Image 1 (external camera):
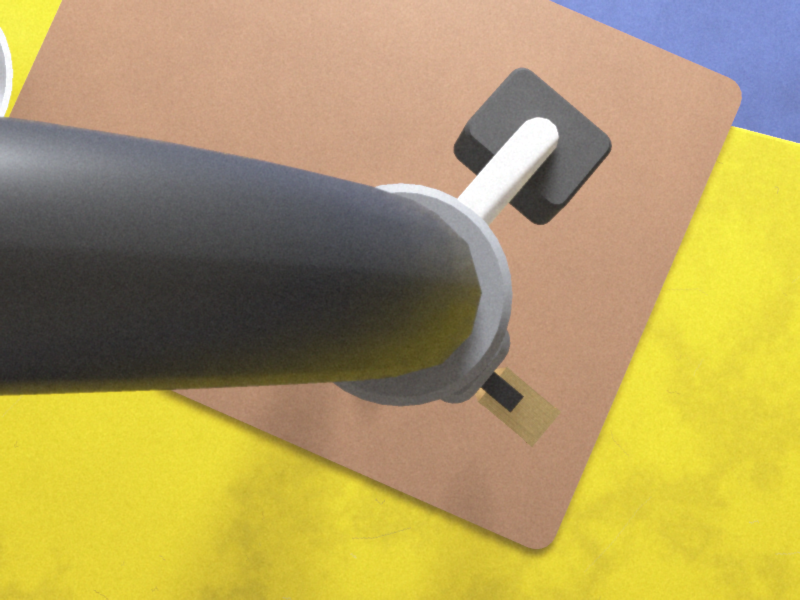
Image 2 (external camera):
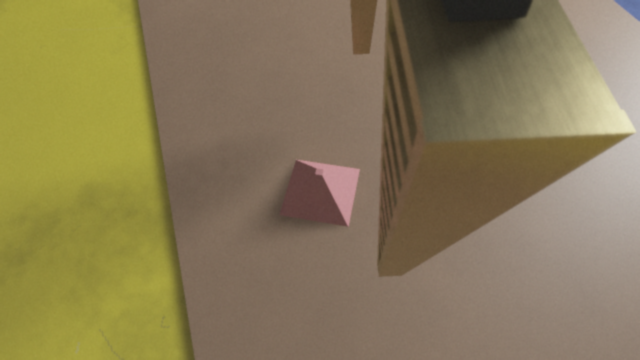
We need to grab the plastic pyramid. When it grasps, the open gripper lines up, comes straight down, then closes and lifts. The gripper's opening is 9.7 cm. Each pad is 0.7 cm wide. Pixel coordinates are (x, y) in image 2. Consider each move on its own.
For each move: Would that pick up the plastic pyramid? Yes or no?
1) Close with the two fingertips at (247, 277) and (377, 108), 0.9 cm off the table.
No
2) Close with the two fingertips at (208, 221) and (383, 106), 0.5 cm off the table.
No
